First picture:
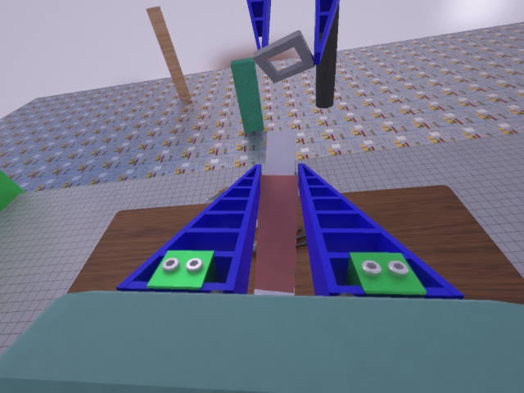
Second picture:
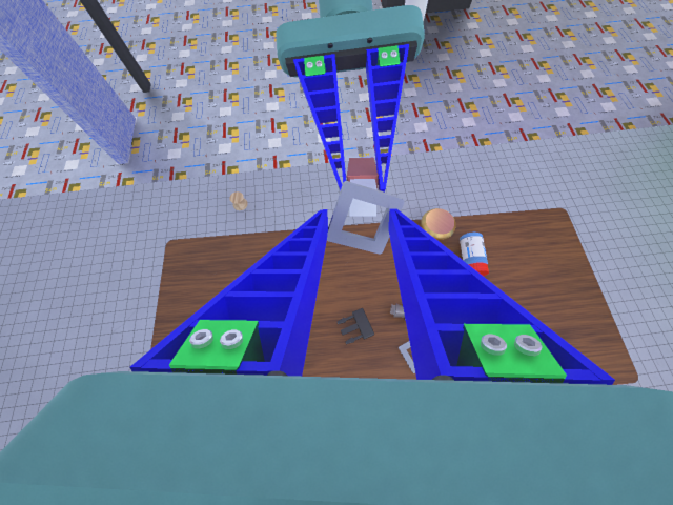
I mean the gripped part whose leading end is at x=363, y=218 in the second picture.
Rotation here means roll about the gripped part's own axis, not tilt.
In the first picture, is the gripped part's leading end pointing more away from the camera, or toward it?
Toward

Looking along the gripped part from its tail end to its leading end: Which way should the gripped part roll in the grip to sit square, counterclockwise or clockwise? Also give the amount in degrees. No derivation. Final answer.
20 degrees counterclockwise

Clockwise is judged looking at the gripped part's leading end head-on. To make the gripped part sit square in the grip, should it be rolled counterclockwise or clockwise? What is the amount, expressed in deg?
20 degrees clockwise

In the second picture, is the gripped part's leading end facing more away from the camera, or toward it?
Away
